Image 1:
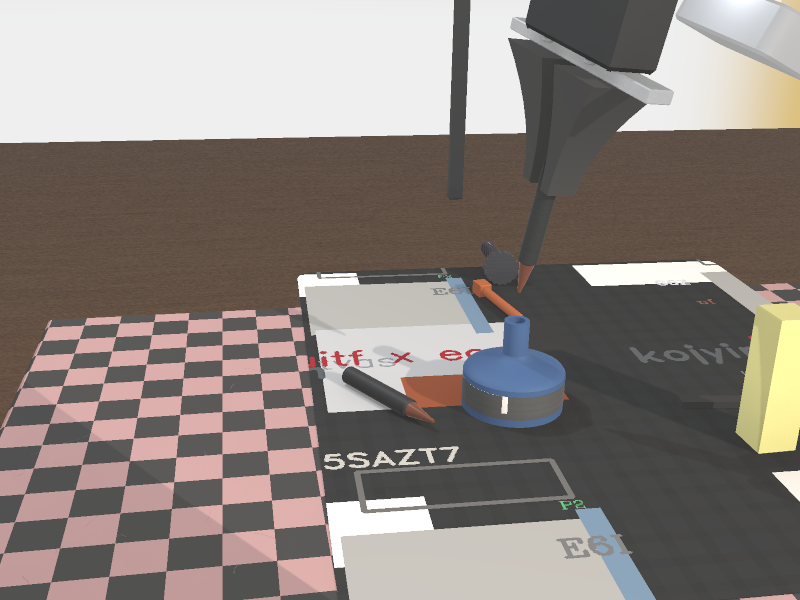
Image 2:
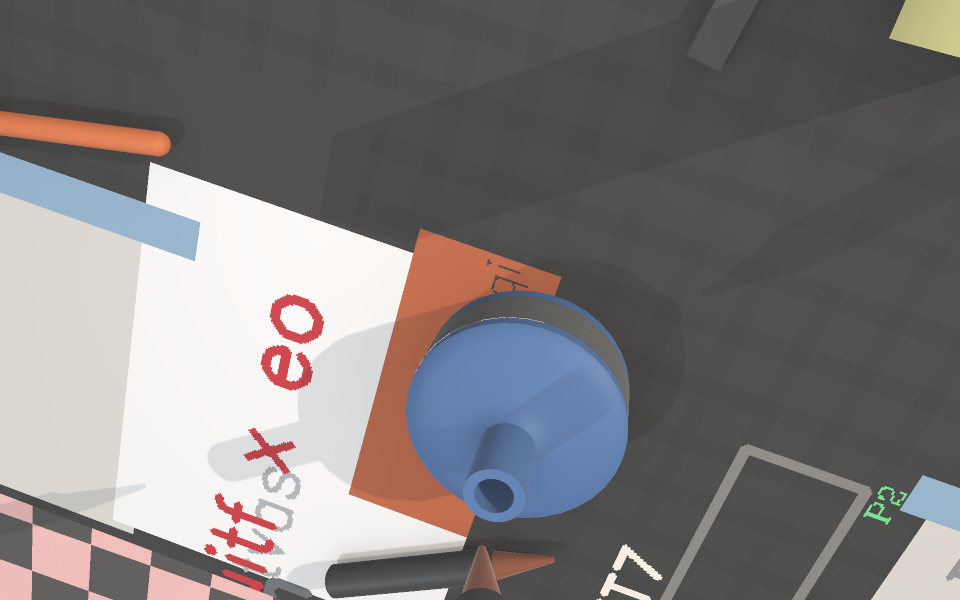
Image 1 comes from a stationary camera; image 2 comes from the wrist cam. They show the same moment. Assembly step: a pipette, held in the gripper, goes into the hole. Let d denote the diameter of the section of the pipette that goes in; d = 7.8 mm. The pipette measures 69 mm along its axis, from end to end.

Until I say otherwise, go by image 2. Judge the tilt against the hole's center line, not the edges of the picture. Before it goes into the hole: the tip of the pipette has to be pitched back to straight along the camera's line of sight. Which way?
Toward the lens

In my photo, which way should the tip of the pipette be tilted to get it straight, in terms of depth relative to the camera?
Toward the camera

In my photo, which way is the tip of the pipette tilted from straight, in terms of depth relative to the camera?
Away from the camera

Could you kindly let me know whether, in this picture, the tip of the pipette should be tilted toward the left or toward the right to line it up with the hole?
The tip should be tilted toward the right.
